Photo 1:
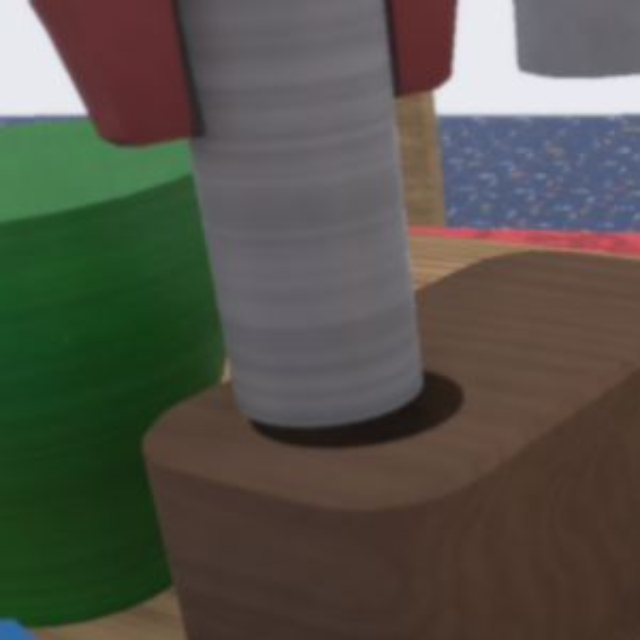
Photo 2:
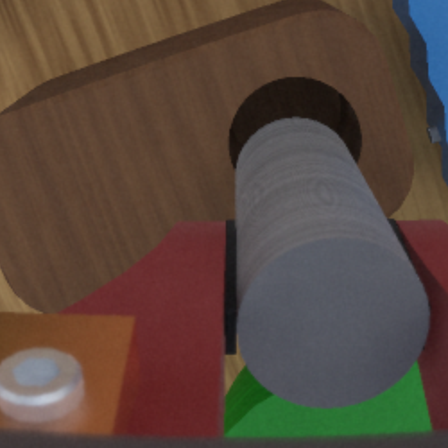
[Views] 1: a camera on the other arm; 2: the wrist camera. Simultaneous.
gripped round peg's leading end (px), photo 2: (294, 175)
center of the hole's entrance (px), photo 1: (357, 404)
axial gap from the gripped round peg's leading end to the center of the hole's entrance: 0.1 mm
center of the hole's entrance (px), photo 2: (295, 143)

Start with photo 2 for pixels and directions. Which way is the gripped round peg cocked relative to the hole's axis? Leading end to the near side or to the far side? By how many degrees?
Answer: 0°

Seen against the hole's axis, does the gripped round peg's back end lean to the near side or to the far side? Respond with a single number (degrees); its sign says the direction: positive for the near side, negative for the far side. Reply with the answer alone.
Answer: 0
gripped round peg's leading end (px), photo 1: (329, 389)
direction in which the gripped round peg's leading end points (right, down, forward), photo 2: [0.00, -0.25, 0.97]

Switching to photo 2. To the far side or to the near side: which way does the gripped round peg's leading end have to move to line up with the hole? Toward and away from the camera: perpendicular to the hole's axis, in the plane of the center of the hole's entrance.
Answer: near side

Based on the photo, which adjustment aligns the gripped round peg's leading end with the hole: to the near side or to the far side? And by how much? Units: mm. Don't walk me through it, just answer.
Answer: near side, 5.0 mm
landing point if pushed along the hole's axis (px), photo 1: (329, 391)

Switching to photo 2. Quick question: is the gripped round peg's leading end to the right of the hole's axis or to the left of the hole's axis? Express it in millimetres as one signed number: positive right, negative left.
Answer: -1.5

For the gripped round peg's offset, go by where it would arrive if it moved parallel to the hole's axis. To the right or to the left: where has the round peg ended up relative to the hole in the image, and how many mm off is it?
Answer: To the left, 1.5 mm
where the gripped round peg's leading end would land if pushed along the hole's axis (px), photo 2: (294, 175)
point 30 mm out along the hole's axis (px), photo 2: (315, 206)
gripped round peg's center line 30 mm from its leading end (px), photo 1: (282, 64)
